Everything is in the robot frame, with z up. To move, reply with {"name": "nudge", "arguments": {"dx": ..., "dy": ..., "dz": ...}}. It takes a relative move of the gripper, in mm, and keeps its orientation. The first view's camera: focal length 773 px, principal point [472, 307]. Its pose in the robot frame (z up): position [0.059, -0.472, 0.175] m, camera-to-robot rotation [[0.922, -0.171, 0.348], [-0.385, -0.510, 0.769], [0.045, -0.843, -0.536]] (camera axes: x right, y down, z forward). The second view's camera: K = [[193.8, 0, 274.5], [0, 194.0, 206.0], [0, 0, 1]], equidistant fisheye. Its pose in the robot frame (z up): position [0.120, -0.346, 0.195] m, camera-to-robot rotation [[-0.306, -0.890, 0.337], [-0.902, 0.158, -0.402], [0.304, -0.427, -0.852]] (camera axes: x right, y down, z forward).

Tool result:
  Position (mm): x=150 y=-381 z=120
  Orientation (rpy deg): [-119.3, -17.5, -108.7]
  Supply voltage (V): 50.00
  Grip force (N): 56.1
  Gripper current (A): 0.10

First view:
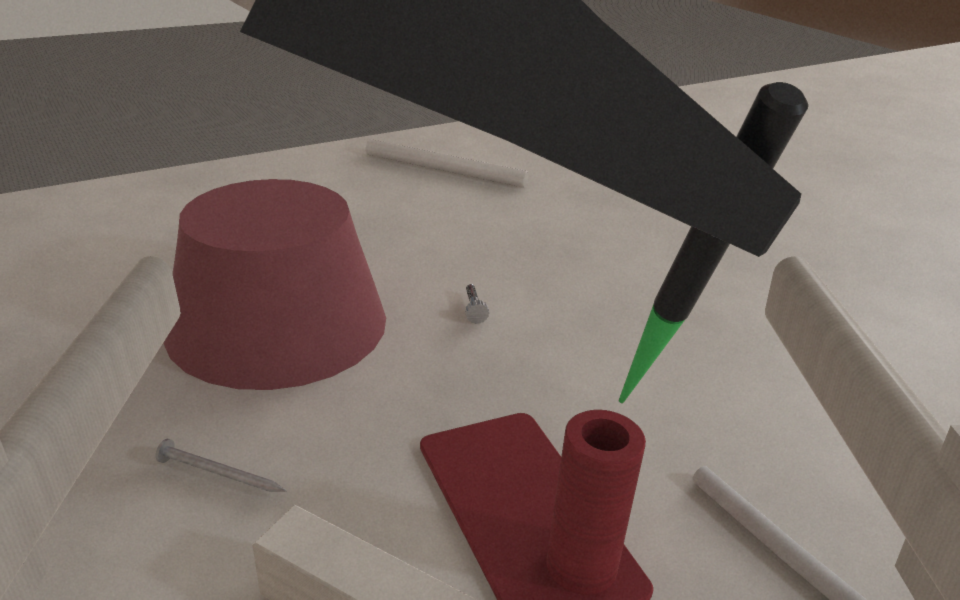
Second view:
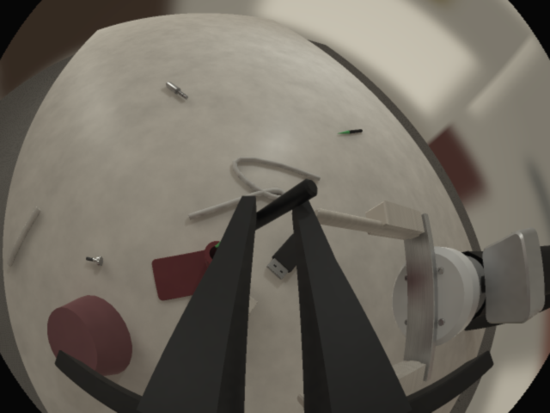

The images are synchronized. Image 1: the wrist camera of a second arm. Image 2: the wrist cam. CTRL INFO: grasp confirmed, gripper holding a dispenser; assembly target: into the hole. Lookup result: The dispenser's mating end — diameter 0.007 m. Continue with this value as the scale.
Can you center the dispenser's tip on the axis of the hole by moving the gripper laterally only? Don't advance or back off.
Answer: {"name": "nudge", "arguments": {"dx": -3, "dy": 0, "dz": 0}}
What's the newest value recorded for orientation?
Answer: [-119.3, -17.5, -108.7]
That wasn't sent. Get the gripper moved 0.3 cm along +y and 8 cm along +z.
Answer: {"name": "nudge", "arguments": {"dx": 0, "dy": 3, "dz": 80}}
